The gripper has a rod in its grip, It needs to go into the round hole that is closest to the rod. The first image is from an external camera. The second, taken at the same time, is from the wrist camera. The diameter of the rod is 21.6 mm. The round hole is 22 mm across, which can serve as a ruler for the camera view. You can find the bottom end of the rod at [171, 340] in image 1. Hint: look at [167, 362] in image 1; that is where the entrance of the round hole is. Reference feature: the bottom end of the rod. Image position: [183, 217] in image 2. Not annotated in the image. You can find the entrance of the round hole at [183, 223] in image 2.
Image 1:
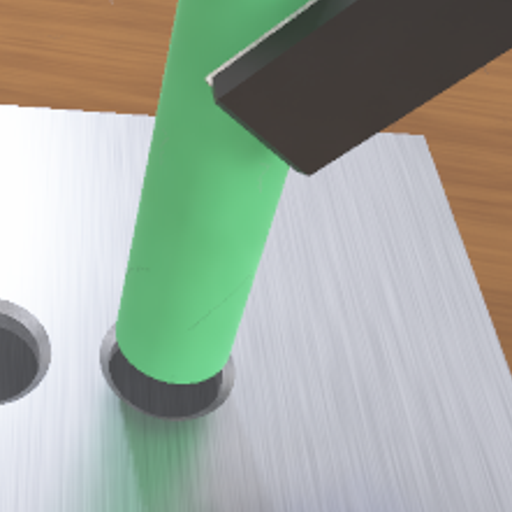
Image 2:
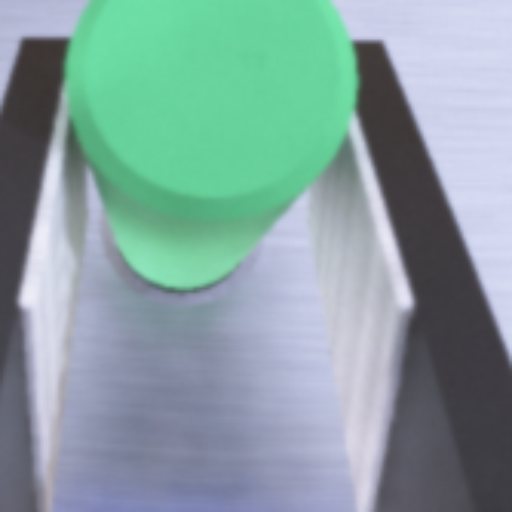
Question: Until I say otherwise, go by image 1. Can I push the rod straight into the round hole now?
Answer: Yes. It's lined up and straight, so guide it straight in.

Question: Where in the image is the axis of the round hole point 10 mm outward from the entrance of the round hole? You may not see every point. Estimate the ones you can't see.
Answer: [175, 329]

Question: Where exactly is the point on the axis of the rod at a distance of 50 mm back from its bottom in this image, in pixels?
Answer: [222, 139]

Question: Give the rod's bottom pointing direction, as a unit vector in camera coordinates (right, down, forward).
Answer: [-0.04, 0.73, 0.68]

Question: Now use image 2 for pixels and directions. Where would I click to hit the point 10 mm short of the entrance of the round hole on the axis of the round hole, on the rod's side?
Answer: [184, 216]

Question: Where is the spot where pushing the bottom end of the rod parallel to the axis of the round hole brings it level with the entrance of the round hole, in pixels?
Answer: [183, 222]

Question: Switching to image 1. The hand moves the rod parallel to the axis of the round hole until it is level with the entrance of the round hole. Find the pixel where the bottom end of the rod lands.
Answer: [166, 362]

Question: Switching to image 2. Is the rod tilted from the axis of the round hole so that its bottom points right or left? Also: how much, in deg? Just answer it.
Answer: Left, 0.3°
